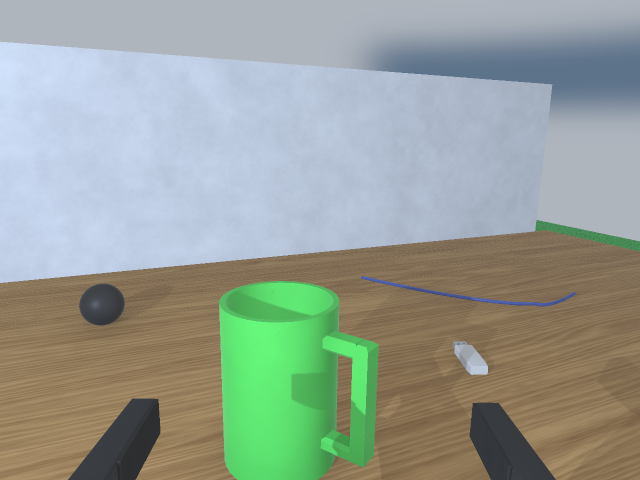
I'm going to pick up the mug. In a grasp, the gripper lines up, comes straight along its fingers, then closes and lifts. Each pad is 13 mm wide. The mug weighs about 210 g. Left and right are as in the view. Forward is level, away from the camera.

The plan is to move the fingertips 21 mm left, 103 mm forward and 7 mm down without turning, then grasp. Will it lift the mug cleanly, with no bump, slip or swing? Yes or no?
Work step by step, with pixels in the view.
Open fingertips: (183, 319) and (375, 321)
Their height above the table: 93 mm
Way in: clear.
The fingers overlap it by 28 mm from their tips.
Width at the pads: 82 mm
Once gripped, the pads press on it head-on.
Weight: about 210 g
Center of mass: (288, 389)
The pads can hold that.
Answer: Yes

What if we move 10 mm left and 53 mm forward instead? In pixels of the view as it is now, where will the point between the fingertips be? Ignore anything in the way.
(294, 349)

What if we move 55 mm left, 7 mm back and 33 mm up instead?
(146, 338)
